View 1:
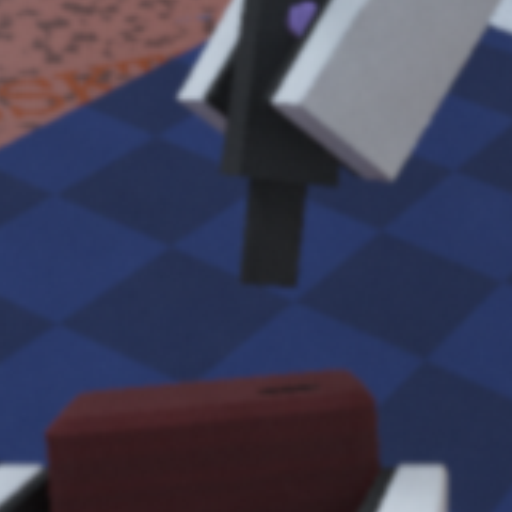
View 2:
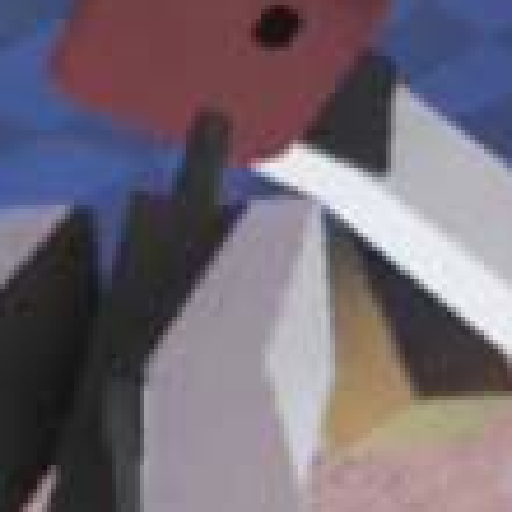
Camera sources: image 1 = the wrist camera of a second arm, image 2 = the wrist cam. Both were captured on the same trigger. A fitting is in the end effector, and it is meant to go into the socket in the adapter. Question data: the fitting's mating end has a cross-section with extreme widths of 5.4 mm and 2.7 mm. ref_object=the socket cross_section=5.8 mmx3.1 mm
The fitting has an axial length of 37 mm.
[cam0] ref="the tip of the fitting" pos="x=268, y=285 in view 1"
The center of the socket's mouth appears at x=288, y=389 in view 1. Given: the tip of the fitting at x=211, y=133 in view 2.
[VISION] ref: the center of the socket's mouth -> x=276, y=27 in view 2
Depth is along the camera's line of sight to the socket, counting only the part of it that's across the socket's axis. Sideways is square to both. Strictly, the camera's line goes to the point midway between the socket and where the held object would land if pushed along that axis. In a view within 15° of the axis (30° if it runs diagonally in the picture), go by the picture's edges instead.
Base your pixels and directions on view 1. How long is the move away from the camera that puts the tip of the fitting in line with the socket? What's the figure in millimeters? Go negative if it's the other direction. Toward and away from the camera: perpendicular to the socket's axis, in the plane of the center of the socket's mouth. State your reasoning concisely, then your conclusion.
View 1: leading end at x=268, y=285, socket at x=288, y=389
View 2: leading end at x=211, y=133, socket at x=276, y=27
Let g be the gap along the axis, d the offset away from view 1's camera, and s the offset to the right in view 1
s ≈ -1.1 mm
In view 1 it looks 9.9 mm out along the axis: 0.99 g + 0.13 d = 9.9
In view 2 it looks -2.0 mm across the axis (right is positive): -0.98 d + 0.18 s = -2.0
Solving: g = 9.8 mm, d = 1.8 mm
=> -1.8
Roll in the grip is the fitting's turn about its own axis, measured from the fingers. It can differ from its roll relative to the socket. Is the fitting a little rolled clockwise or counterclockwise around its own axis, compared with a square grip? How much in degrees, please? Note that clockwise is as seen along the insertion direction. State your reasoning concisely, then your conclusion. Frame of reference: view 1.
Across its leading end, its midline runs from x=239, y=283 to x=295, y=287
Square in the fingers, that would run from x=243, y=284 to x=292, y=286
So it's rolled about 17° clockwise
=> clockwise, 17°
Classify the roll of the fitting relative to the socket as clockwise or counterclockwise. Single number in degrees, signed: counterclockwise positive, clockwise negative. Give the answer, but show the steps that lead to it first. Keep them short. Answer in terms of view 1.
Across its leading end, its midline runs from x=239, y=283 to x=295, y=287
Matched to the socket, that would run from x=238, y=282 to x=297, y=287
So it's rolled about 15° counterclockwise
=> 15
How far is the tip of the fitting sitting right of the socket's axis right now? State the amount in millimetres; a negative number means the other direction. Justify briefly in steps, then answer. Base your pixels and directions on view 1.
Leading end at x=268, y=285, socket at x=288, y=389
Gap along the axis ≈ 9.8 mm
Pushed straight in, it lands at x=275, y=388
Its miss has a component of 12.7 px left
Scale that way ≈ 11.05 px/mm
Offset = 12.7 / 11.05 = 1.1 mm
=> -1.1
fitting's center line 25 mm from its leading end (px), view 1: x=295, y=19
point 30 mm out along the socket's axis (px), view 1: x=265, y=66
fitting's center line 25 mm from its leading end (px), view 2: x=127, y=441
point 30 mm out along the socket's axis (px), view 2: x=154, y=398
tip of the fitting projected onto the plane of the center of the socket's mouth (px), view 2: x=248, y=25
